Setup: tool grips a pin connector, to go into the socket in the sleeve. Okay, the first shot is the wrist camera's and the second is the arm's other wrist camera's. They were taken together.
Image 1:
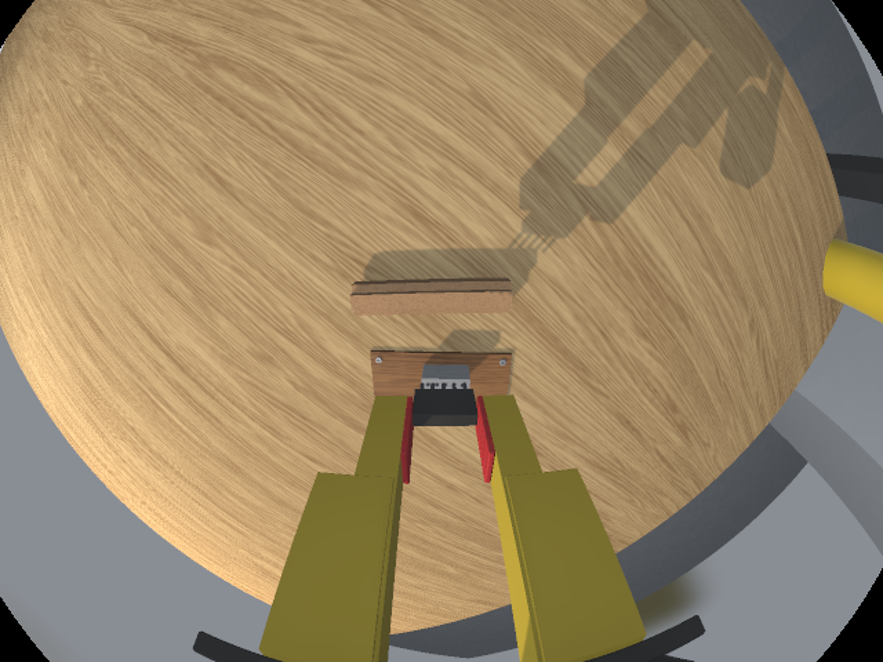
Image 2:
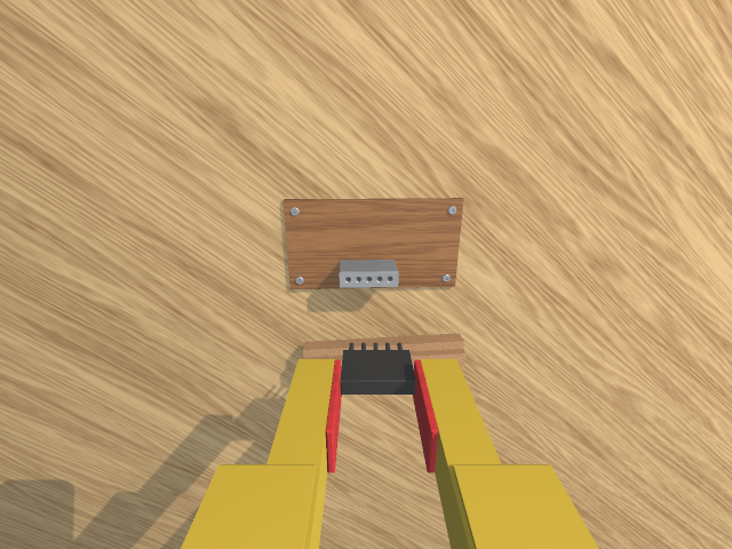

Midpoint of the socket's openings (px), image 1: [445, 385]
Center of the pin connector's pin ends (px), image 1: [443, 384]
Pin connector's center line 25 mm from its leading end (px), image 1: [445, 415]
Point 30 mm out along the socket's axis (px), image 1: [445, 415]
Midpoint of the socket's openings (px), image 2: [369, 279]
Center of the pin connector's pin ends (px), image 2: [375, 344]
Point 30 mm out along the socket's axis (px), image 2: [373, 306]
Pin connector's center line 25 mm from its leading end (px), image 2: [377, 381]
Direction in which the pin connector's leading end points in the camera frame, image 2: [0.00, -0.35, 0.94]
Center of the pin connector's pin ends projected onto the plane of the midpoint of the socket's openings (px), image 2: [371, 313]
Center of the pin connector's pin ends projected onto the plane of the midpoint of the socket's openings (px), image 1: [444, 357]
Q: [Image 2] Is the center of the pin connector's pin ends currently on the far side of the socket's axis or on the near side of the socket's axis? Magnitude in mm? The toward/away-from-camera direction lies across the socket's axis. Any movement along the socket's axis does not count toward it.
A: Far side, 18 mm
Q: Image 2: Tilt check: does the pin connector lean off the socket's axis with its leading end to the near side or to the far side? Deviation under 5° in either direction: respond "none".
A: none
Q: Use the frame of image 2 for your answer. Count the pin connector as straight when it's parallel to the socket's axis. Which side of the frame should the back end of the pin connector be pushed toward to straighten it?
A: Right
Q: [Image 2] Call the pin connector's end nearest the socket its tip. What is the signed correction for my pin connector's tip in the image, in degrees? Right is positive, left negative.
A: -3°
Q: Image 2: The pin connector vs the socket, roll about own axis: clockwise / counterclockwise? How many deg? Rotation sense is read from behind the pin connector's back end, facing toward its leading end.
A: 0°
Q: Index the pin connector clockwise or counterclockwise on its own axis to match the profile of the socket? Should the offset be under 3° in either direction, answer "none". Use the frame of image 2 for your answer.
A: none
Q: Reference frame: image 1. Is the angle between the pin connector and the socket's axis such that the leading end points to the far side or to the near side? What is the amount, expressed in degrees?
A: 0°
